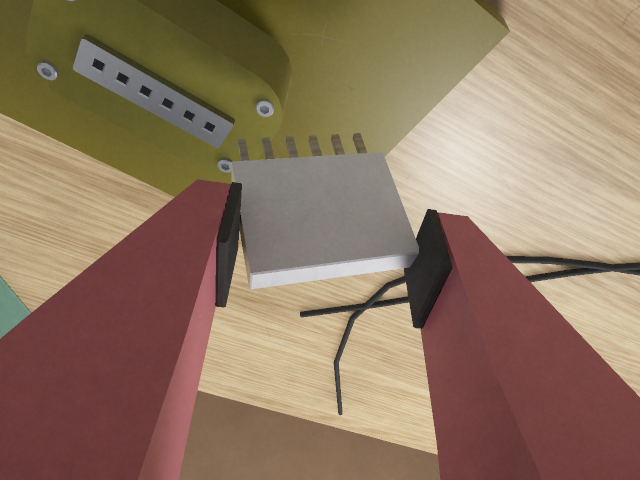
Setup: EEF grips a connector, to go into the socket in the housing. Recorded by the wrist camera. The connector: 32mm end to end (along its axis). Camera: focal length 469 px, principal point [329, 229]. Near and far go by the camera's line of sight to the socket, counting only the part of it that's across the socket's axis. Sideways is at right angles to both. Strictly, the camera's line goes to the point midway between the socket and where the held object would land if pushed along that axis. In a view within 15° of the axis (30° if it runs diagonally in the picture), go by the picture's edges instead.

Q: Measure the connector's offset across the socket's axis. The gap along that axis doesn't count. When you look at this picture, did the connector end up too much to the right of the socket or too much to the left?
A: right
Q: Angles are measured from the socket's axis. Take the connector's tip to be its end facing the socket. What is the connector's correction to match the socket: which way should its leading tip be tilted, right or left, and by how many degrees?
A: Right, 21 degrees
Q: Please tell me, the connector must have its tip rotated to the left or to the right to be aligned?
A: To the right.
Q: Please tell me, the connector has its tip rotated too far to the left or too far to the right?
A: Too far to the left.
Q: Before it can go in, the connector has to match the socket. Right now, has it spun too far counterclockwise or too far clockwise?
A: counterclockwise
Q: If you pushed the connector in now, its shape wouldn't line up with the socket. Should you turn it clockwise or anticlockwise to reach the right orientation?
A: Turn it clockwise.
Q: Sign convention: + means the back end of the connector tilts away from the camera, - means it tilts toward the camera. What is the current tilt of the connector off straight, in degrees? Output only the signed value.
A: +5
